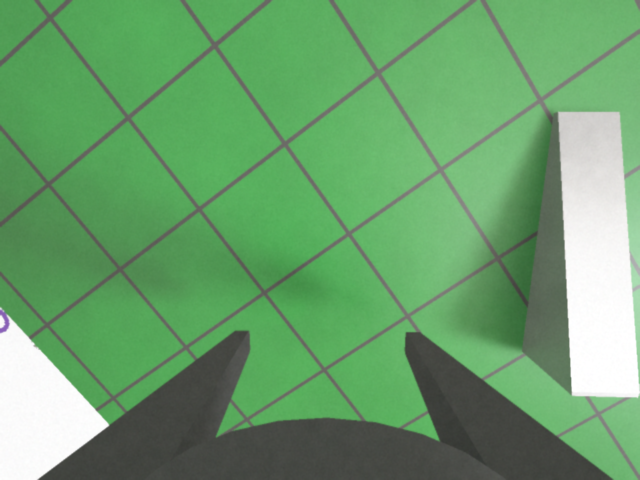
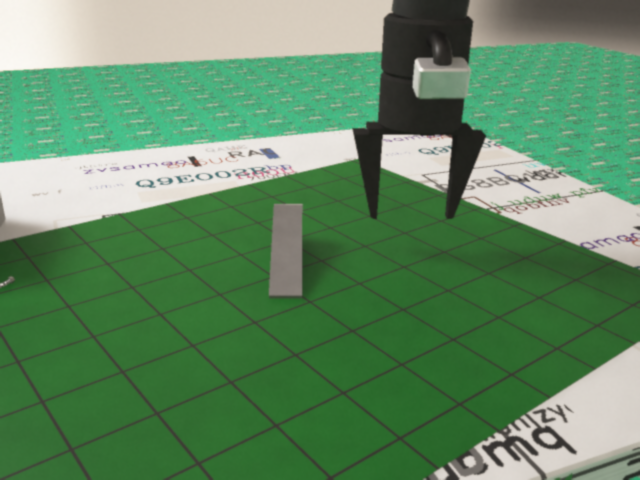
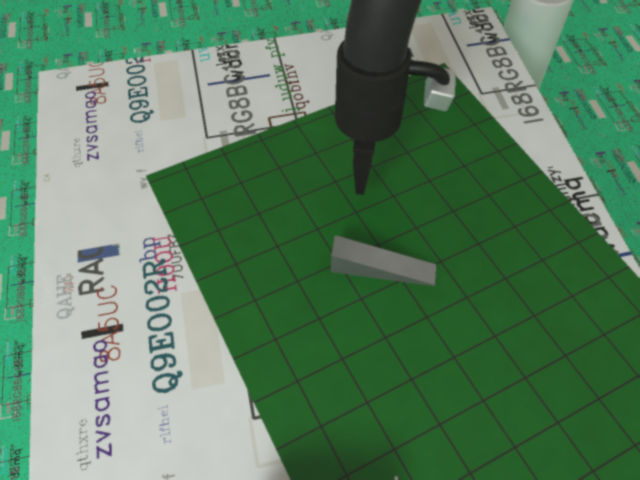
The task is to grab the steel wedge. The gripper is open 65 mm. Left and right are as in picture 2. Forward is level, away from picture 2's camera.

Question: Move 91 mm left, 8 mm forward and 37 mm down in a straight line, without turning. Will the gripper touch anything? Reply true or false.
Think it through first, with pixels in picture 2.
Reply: Path of the gripper's tip: (411, 217) to (312, 247)
Height above the table: 31 mm to -6 mm
After 63 mm, a finger hits the steel wedge at (301, 208).
Answer: true
